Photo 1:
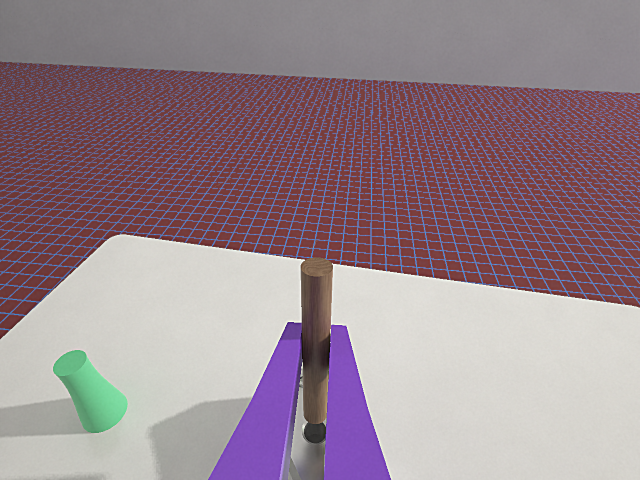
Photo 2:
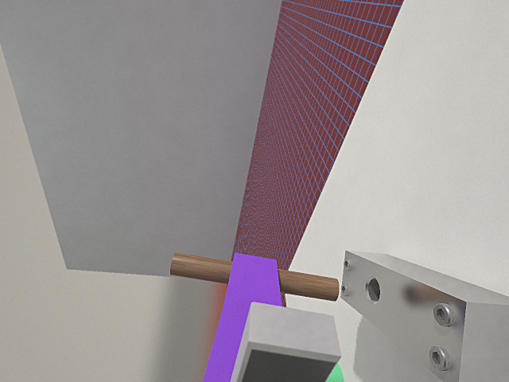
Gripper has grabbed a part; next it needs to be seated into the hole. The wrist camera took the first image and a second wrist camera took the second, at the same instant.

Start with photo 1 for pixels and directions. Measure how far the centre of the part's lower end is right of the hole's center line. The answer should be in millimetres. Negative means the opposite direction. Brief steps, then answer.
Tip at [315, 412], hole at [315, 430]
Gap along the axis ≈ 15.5 mm
Pushed straight in, it lands at [314, 433]
Its miss has a component of 0.3 px left
Scale that way ≈ 2.7 px/mm
Offset = 0.3 / 2.7 = 0.1 mm
=> -0.1
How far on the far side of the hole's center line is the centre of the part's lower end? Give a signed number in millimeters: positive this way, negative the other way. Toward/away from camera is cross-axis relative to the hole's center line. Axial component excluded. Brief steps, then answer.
Photo 1: tip at [315, 412], hole at [315, 430]
Photo 2: tip at [335, 289], hole at [372, 290]
Let g be the gap along the axis, d the offset away from photo 1's camera, and s the offset to the right in photo 1
s ≈ -0.1 mm
In photo 1 it looks 5.3 mm out along the axis: 0.41 g + 0.91 d = 5.3
In photo 2 it looks 12.9 mm out along the axis: 0.86 g + 0.36 d - 0.37 s = 12.9
Solving: g = 15.4 mm, d = -1.1 mm
=> -1.1
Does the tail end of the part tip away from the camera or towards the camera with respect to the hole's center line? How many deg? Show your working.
If it were straight, the part would be seen about 26° from end-on
It's seen about 33° from end-on
Its tail end leans 33 - 26 = 7° away from the camera, so its tip points towards the camera
=> Away, 7°
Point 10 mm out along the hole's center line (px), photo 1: [315, 417]
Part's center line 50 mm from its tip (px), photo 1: [316, 300]
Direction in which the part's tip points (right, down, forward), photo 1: [-0.01, 0.86, 0.52]
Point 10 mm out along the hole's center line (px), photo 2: [348, 288]
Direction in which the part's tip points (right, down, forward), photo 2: [0.98, 0.17, 0.03]
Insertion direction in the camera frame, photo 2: [0.98, 0.12, 0.14]
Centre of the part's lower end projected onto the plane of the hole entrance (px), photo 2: [373, 292]
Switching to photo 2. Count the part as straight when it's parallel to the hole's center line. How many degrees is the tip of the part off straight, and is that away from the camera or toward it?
5°, toward the camera
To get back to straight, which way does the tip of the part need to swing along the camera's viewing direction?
Away from the camera
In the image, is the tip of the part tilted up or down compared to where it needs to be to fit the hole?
down
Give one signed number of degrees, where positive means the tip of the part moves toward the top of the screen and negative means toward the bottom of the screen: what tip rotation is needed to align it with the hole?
5
